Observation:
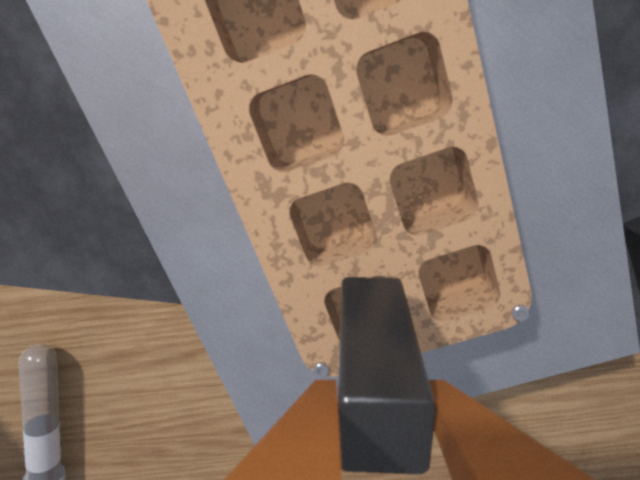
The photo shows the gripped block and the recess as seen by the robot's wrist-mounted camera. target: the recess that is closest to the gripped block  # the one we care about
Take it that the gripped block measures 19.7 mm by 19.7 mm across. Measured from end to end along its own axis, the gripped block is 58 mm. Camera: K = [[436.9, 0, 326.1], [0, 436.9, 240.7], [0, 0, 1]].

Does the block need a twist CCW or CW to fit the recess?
It needs a 19° twist CCW.
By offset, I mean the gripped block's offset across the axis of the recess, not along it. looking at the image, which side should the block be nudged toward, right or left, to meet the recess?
left
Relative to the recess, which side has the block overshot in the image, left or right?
Right
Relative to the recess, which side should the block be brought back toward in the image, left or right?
Left
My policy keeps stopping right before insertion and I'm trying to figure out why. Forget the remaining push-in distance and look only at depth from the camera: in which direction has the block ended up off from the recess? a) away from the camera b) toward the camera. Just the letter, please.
b
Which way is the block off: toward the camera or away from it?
Toward the camera, 10 mm.
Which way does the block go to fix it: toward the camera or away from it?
Away from the camera, 10 mm.
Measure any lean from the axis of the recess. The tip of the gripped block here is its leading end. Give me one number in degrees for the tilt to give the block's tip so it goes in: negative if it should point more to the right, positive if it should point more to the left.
+2°
